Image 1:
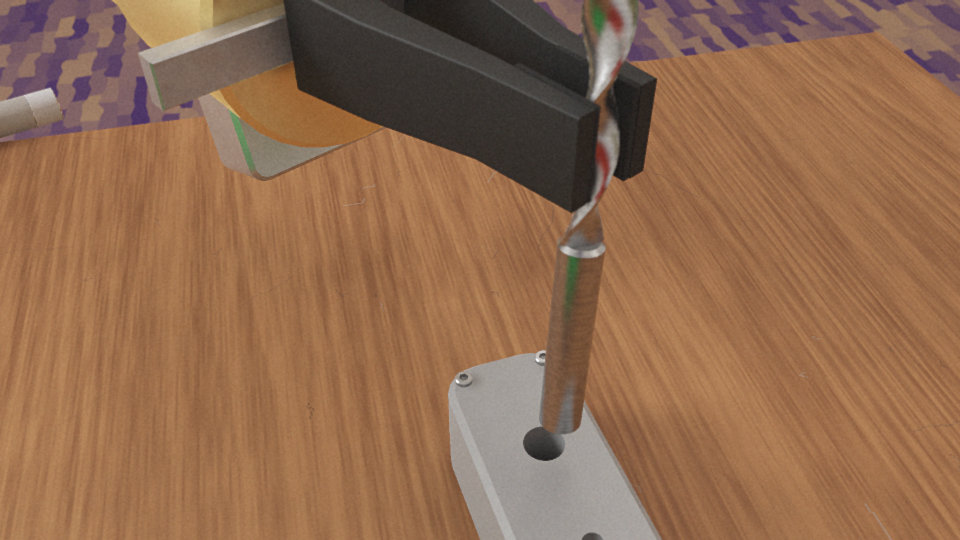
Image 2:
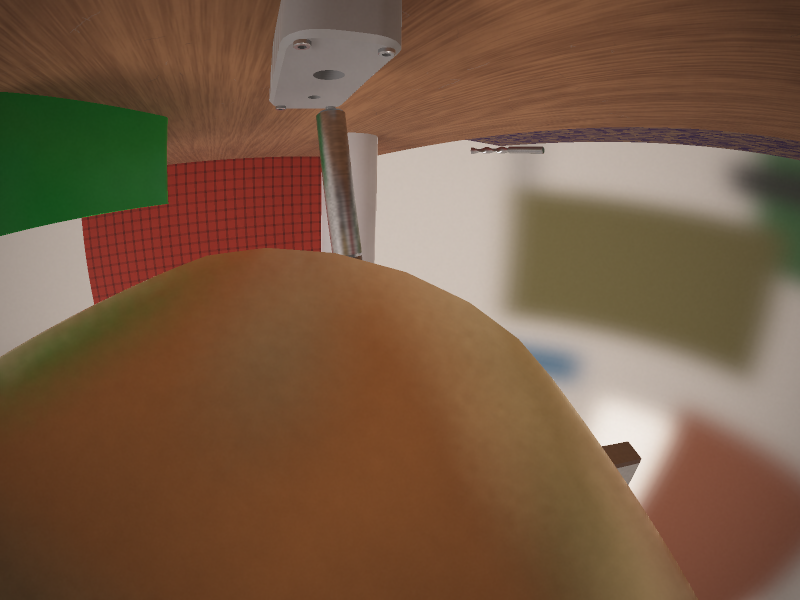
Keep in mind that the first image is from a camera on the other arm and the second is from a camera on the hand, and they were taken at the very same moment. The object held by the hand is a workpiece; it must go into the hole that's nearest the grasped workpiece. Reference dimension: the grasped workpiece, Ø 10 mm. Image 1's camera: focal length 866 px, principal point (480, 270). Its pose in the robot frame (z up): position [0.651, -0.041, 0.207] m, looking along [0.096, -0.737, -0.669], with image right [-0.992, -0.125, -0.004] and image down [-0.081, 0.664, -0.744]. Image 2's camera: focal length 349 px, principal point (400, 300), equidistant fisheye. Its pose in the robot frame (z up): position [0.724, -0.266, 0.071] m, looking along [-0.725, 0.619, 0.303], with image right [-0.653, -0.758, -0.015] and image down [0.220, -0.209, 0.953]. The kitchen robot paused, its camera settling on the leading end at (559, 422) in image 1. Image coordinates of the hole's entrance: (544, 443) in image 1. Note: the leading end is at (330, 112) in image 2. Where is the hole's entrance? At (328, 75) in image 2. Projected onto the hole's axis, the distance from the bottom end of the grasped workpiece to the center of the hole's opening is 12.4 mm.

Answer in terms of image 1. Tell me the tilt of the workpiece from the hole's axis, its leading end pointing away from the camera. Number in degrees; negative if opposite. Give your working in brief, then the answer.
Leading end at (559, 422)
50 mm back along its center line: (581, 243)
If it were straight, that would be at (574, 265)
The difference has a component of 24.8 px farther from the camera
At about 3.22 px/mm, that's 24.8 / 3.22 = 7.7 mm
Its rear end leans asin(7.7 / 50) = 9° that way, so its leading end points closer to the camera
Final answer: -9
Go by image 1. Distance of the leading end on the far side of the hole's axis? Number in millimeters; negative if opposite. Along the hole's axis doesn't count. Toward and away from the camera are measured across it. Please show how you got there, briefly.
Image 1: leading end at (559, 422), hole at (544, 443)
Image 2: leading end at (330, 112), hole at (328, 75)
Let g be the gap along the axis, d the offset away from image 1's camera, and s the offset to the right in image 1
s ≈ 3.3 mm
In image 1 it looks 5.1 mm out along the axis: 0.6 g + 0.8 d - 0.01 s = 5.1
In image 2 it looks 13.1 mm out along the axis: 0.94 g - 0.26 d + 0.2 s = 13.1
Solving: g = 12.4 mm, d = -2.9 mm
Final answer: -2.9
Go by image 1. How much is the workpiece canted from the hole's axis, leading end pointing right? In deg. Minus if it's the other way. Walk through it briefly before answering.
Leading end at (559, 422)
50 mm back along its center line: (581, 243)
If it were straight, that would be at (574, 265)
The difference has a component of 6.0 px right
At about 4.98 px/mm, that's 6.0 / 4.98 = 1.2 mm
Its rear end leans asin(1.2 / 50) = 1° that way, so its leading end points left
Final answer: -1
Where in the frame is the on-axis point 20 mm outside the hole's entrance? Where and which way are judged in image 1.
(548, 391)
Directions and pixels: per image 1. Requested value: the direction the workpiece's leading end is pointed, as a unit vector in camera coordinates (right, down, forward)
[-0.04, 0.83, 0.55]
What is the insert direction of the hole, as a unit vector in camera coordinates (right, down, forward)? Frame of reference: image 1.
[0.00, 0.74, 0.67]
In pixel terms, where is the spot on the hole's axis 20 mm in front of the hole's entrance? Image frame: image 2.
(327, 131)
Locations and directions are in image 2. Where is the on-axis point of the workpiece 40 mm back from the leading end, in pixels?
(343, 226)
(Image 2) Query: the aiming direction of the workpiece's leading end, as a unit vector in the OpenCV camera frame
[-0.12, -0.97, -0.22]
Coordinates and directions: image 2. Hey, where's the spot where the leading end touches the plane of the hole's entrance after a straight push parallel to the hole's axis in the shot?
(331, 79)
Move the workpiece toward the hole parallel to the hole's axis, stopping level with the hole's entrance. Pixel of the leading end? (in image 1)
(556, 454)
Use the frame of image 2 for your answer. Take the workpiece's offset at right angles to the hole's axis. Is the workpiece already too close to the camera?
No
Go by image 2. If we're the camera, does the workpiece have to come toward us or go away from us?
toward us
